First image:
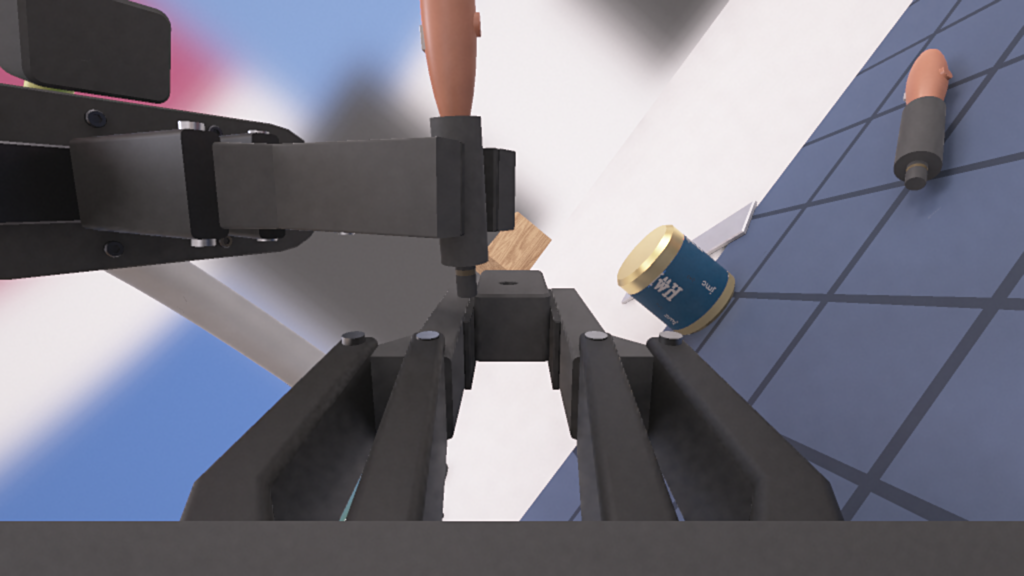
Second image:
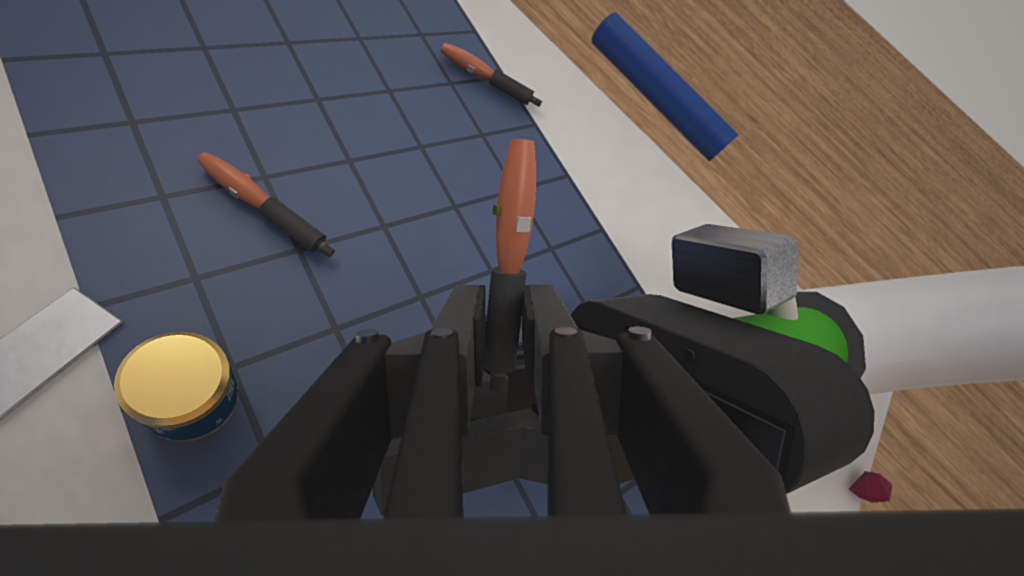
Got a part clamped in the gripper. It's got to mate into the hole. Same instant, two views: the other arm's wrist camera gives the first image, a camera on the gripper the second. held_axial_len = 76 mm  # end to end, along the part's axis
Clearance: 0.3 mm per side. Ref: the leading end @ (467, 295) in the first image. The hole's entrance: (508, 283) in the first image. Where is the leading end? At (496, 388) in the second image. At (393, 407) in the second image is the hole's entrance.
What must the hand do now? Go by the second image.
Tilt the part's back end 4 degrees left, pivoting on its leading end. Move the part 3.2 cm left and 0.3 cm closer to the camera. Then slide it straight in.
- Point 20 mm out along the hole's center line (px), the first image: (508, 213)
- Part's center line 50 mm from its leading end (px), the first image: (451, 55)
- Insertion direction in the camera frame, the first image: [0.00, 0.98, 0.21]
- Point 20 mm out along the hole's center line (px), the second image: (391, 345)
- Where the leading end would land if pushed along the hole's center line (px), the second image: (496, 398)
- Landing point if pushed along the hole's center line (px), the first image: (467, 310)
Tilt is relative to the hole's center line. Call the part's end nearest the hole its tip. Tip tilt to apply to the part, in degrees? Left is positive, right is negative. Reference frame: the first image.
+2°
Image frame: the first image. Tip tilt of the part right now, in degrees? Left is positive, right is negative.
-2°
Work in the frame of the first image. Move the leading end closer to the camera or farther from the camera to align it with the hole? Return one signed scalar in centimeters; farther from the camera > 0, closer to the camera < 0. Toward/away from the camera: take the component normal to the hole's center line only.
3.0
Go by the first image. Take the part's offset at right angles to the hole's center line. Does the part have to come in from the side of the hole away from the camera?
No
